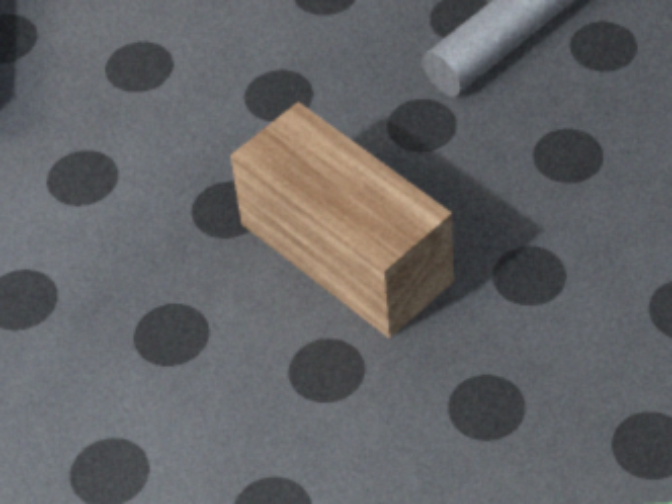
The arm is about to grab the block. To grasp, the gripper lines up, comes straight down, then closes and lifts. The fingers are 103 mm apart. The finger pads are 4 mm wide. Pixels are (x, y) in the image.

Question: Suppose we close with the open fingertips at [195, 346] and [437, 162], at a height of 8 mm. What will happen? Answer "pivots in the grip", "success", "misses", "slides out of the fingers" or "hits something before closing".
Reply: success
